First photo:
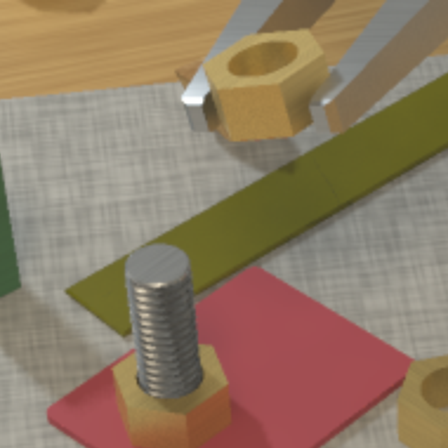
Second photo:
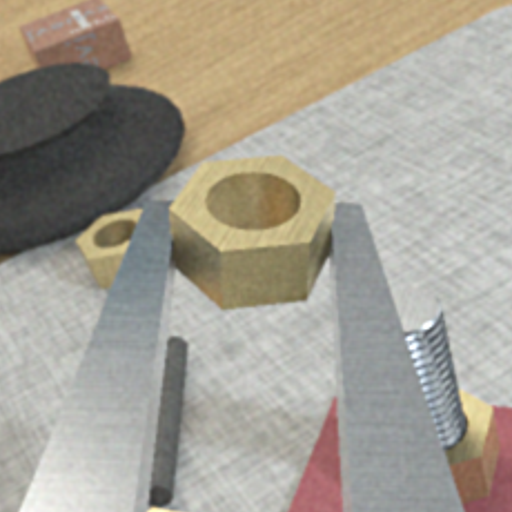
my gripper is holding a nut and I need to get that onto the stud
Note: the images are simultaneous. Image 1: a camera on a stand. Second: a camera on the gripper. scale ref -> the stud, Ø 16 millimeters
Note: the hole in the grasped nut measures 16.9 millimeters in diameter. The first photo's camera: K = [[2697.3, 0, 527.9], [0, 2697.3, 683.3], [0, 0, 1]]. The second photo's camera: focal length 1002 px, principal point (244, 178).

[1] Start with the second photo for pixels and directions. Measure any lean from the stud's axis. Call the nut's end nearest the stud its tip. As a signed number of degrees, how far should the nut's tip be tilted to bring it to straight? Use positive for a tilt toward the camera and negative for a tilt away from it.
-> +6°
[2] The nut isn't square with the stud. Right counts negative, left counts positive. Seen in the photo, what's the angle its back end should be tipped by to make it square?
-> 14°
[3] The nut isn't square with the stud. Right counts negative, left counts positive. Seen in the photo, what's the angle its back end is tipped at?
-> -14°
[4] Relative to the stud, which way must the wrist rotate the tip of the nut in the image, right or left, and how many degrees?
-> Right, 14 degrees
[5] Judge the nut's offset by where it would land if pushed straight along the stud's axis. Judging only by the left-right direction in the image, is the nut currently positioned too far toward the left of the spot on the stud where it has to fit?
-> Yes
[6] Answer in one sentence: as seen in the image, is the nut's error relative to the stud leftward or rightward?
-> Its error is leftward.
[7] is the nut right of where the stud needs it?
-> no
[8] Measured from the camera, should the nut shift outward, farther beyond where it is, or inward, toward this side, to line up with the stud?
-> Outward
